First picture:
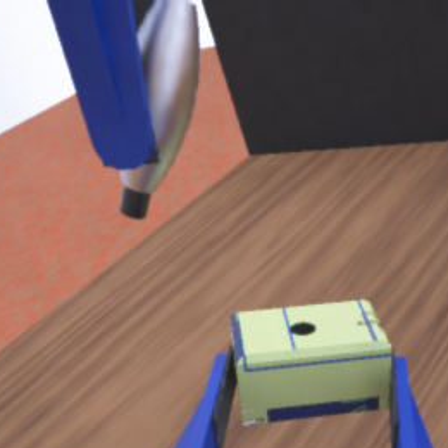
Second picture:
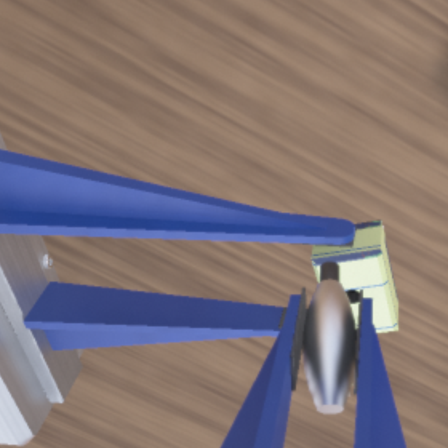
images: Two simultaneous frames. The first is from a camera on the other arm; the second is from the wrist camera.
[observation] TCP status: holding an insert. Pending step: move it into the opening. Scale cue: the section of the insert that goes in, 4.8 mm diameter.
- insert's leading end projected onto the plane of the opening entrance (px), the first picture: [155, 338]
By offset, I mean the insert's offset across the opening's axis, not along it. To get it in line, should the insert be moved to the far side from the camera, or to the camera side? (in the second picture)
To the far side from the camera, 29.3 mm.
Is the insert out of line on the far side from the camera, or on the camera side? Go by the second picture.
On the camera side, 29.3 mm.
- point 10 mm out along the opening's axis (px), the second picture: [350, 319]
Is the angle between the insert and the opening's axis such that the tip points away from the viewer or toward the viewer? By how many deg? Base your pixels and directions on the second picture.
toward, 20 degrees
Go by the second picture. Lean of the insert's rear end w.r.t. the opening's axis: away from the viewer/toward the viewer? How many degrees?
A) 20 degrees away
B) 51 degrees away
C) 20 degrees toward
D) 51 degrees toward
A
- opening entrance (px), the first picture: [302, 328]
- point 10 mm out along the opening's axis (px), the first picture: [301, 283]
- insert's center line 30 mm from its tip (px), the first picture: [170, 37]
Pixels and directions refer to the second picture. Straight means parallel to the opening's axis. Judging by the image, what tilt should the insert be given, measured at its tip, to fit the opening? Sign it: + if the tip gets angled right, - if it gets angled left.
5°
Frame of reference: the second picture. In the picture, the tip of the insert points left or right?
left
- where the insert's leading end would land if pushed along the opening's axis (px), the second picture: [337, 207]
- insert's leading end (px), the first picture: [132, 213]
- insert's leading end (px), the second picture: [329, 266]
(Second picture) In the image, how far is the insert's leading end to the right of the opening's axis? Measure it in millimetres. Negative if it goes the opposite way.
-6.6
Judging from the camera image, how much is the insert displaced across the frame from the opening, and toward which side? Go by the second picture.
6.6 mm toward the left
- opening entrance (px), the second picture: [352, 296]
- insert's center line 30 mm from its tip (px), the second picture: [330, 384]
